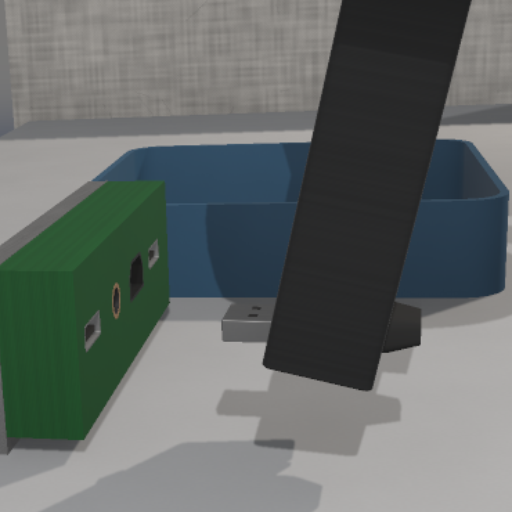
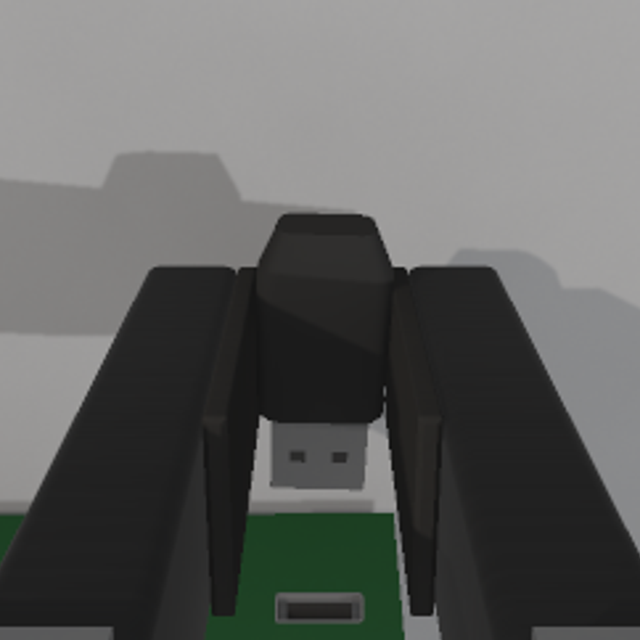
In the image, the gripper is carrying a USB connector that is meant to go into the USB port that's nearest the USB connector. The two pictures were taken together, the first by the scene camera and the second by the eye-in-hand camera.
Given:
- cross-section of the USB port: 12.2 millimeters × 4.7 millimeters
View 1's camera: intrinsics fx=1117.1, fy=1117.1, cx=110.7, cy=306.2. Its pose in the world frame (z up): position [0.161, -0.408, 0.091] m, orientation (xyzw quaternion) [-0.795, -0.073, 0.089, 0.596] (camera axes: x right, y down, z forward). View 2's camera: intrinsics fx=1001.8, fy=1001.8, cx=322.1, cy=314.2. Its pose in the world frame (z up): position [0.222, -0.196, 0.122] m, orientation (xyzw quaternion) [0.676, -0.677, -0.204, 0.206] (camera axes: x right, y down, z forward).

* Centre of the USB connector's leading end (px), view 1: x=226, y=322
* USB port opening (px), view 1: x=92, y=330
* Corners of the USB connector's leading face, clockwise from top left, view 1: x=230, y=303, x=231, y=324, x=221, y=342, x=221, y=319
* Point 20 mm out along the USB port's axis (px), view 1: x=188, y=332
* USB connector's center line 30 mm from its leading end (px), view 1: x=380, y=325
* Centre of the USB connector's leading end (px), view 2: x=317, y=478
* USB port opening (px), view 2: x=319, y=607
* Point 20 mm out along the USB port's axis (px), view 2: x=318, y=509
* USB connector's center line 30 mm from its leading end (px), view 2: x=325, y=282
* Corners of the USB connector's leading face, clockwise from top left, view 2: x=271, y=465, x=362, y=467, x=363, y=491, x=270, y=489
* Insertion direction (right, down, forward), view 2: [0.00, 0.83, 0.55]
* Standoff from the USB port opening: 27.7 mm
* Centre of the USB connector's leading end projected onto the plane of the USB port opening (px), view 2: x=317, y=619
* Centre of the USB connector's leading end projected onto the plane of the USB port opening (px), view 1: x=92, y=320
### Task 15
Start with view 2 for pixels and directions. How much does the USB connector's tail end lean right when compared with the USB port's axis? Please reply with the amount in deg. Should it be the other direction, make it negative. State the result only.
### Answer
+2
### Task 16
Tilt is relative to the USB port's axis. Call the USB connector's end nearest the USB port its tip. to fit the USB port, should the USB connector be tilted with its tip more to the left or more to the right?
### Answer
right
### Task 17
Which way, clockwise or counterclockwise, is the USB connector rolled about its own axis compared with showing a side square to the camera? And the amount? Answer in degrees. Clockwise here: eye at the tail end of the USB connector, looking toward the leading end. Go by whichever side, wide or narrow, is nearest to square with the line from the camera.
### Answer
Counterclockwise, 1°
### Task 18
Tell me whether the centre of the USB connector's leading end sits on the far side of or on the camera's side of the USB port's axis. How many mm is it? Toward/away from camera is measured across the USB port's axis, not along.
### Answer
Camera's side, 2.2 mm
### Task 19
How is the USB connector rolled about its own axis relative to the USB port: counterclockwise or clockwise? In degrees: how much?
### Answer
0°
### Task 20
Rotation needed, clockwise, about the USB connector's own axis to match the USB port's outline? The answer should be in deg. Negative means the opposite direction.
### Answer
0
